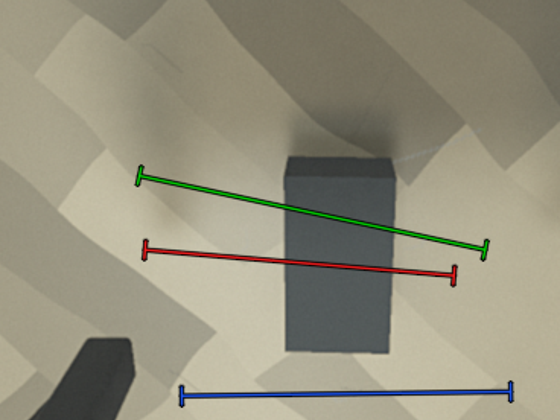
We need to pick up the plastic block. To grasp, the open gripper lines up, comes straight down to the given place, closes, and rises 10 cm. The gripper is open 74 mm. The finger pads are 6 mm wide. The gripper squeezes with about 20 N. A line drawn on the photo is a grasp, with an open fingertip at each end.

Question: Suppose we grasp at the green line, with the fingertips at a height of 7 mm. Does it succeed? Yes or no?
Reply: Yes
